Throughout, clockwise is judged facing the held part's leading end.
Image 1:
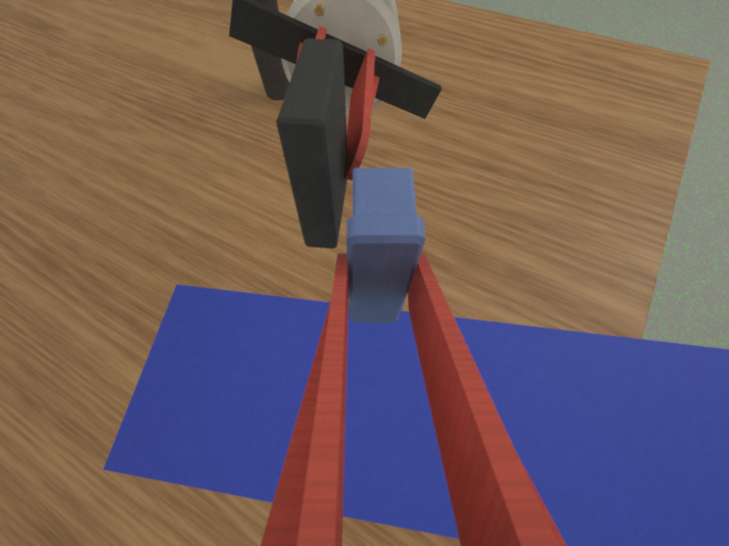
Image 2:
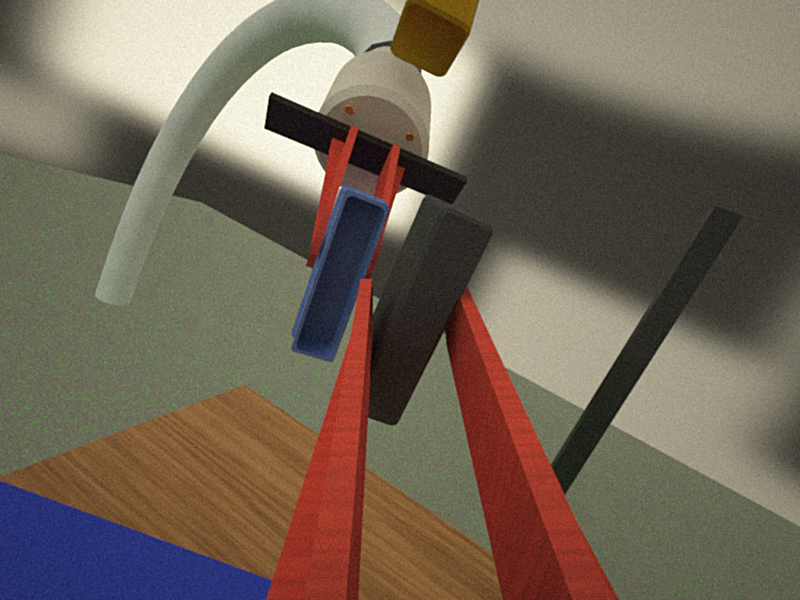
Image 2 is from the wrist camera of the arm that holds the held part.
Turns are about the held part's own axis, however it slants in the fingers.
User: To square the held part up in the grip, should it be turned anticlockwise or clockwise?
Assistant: clockwise

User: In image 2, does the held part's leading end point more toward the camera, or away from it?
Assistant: away
